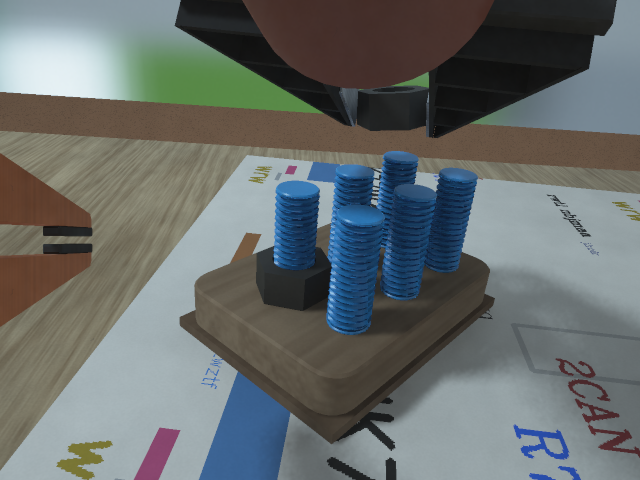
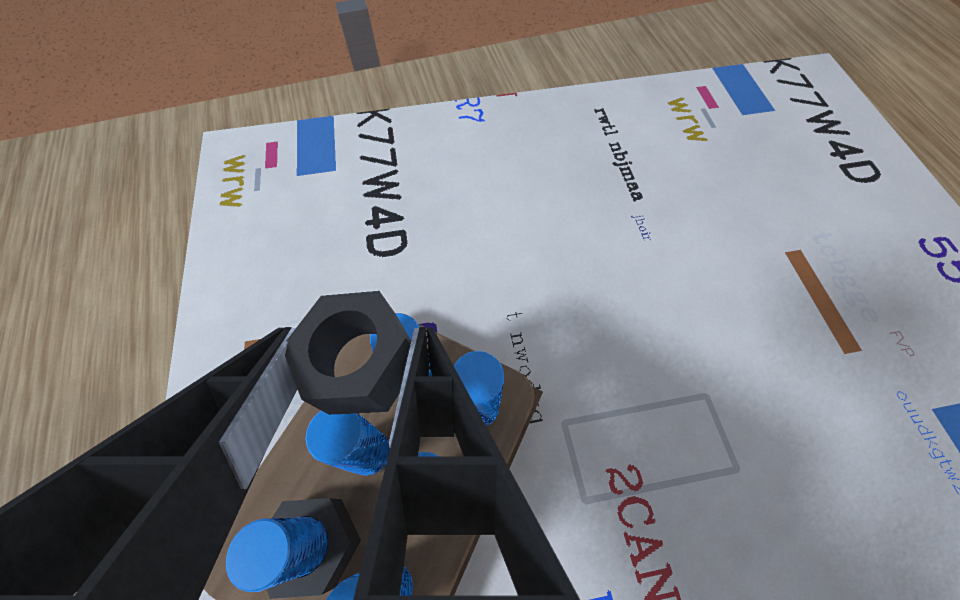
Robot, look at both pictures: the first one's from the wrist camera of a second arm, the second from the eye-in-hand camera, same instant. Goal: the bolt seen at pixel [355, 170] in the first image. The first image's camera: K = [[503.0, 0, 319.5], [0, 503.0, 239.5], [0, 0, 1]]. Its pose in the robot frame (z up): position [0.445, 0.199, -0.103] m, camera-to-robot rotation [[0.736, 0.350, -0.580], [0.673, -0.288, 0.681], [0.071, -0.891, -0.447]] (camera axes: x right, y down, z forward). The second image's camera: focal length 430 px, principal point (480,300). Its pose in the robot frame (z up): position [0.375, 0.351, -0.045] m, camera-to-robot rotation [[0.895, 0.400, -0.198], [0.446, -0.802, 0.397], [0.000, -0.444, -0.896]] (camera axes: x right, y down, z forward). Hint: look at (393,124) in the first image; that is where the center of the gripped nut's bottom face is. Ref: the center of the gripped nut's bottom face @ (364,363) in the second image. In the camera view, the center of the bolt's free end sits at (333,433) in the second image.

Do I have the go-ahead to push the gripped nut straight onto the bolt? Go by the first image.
No. Tilt the gripped nut's tail end 8° right and 3° towards the camera, pivoting on its leading end. Shift the gripped nut 12.8 mm left and 12.9 mm towards the camera. Then guide it straight on.
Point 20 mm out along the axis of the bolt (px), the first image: (360,119)
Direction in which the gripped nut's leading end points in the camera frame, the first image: [0.06, 0.92, 0.38]
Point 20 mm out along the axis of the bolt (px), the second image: (307,418)
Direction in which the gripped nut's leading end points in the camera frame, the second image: [0.14, 0.47, 0.87]
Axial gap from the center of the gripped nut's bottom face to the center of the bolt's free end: 16.2 mm
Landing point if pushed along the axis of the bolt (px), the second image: (378,380)
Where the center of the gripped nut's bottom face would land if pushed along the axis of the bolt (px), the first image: (388,163)

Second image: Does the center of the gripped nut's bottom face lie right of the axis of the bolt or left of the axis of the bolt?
Right

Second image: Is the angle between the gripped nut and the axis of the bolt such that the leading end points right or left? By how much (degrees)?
Right, 8°

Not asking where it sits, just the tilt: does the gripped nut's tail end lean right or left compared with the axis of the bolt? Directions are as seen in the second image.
Left
